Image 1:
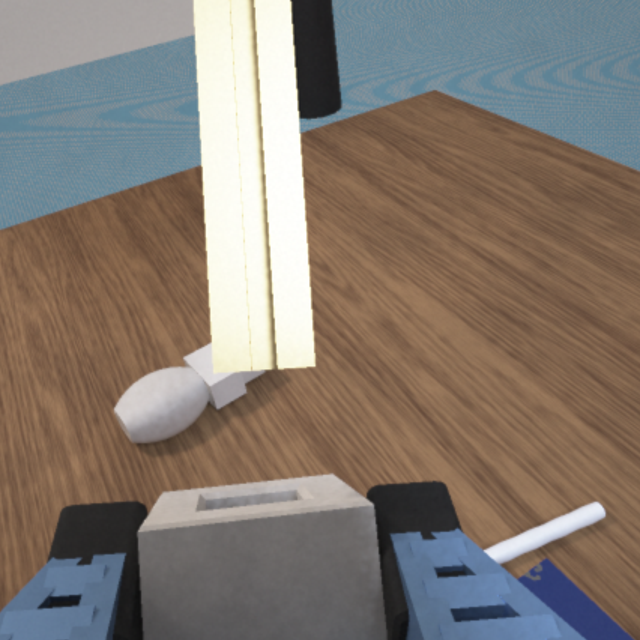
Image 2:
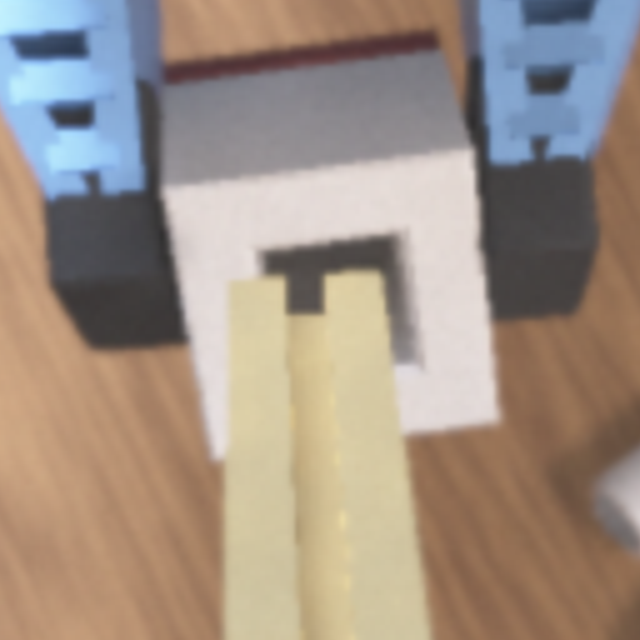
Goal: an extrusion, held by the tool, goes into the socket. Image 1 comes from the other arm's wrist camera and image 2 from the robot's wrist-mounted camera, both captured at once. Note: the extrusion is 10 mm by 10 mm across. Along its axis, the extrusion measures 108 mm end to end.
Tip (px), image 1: [265, 369]
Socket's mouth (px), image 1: [253, 495]
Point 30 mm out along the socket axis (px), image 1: [232, 228]
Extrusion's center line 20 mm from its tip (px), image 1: [253, 184]
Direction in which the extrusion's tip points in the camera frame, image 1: [0.07, 0.99, -0.10]
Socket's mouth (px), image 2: [337, 312]
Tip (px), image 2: [308, 345]
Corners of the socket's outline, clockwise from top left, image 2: [254, 255], [400, 235], [416, 367], [275, 386]
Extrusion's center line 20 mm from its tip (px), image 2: [317, 486]
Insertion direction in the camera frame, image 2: [-0.11, -0.56, 0.82]
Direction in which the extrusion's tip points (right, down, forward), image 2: [-0.08, -0.54, 0.84]
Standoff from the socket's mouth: 13.4 mm
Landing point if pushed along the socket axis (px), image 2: [299, 262]
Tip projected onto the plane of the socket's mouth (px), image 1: [275, 499]

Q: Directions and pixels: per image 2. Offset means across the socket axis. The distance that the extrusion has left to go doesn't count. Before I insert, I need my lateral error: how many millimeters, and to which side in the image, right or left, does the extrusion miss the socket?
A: 2.2 mm, left

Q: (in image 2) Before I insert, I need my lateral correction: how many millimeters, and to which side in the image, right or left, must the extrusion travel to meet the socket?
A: 2.2 mm, right

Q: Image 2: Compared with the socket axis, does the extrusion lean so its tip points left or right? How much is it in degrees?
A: 1° right

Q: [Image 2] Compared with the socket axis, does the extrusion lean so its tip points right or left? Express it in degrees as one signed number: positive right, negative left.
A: +1

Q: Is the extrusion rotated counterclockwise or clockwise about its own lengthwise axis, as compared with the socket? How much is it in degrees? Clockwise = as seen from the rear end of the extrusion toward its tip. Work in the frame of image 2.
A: 4° clockwise

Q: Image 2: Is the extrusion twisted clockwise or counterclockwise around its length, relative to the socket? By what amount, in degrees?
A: 4° clockwise

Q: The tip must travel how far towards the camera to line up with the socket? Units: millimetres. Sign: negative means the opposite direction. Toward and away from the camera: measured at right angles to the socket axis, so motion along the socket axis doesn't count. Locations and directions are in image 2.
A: -4.2

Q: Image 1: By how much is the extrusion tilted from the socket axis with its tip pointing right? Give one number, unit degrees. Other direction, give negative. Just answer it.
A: -1

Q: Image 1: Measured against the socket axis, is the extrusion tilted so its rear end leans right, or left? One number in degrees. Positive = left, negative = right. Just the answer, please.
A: -1

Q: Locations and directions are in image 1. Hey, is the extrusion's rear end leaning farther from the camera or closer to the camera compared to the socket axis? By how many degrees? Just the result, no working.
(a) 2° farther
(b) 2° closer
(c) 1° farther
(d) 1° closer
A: b

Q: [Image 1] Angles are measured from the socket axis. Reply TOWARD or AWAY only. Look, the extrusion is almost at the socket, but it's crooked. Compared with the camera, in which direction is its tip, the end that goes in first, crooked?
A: AWAY
